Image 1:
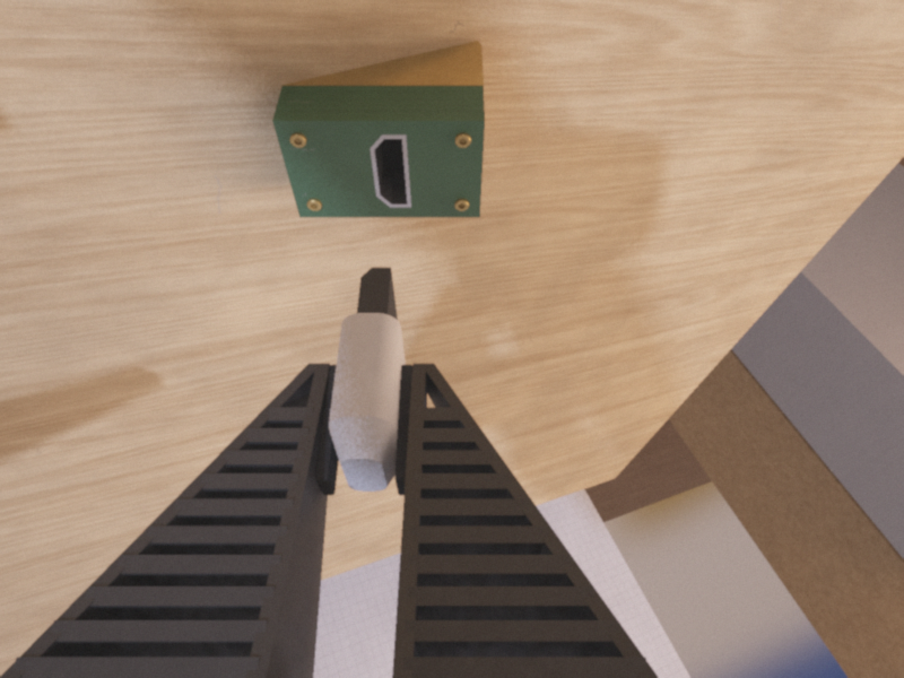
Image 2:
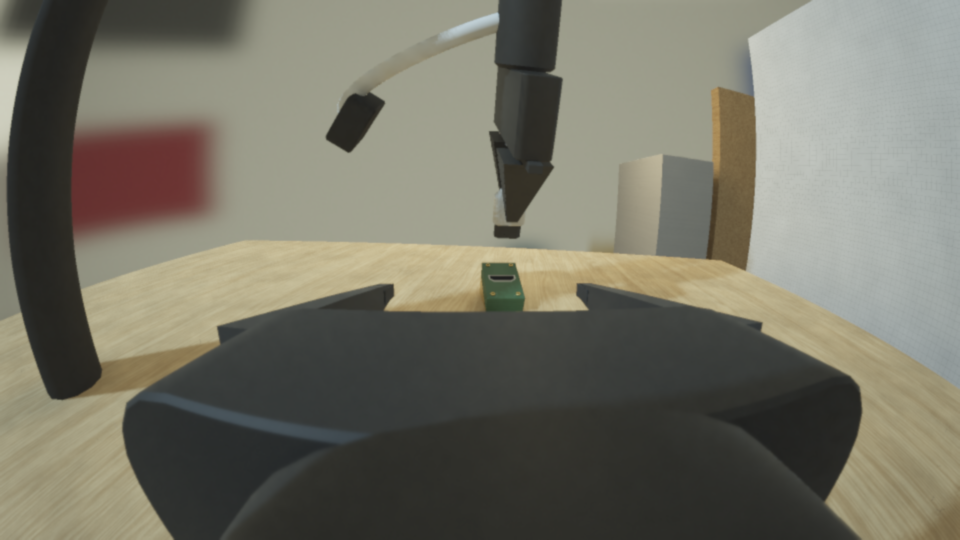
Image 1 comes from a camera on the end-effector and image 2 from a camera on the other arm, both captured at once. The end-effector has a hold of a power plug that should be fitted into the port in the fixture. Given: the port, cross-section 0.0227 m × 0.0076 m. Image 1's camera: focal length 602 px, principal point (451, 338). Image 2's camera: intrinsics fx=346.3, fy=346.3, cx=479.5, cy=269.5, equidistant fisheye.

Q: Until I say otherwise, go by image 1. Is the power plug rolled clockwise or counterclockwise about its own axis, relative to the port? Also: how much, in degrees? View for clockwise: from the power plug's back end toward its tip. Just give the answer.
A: 0°
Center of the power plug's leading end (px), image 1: (380, 298)
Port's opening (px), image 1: (391, 173)
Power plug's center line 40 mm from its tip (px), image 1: (366, 457)
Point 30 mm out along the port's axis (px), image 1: (384, 253)
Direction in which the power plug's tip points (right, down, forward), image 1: [0.00, -0.82, 0.57]
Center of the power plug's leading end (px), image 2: (506, 236)
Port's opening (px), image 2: (502, 278)
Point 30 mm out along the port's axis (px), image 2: (505, 250)
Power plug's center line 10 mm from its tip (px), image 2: (507, 226)
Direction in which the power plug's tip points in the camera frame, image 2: [-0.06, 0.81, 0.59]
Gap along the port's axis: 44.3 mm
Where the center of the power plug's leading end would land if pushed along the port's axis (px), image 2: (501, 278)
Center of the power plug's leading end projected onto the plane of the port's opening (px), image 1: (390, 172)

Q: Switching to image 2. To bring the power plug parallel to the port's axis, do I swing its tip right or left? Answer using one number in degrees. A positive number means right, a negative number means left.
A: 0
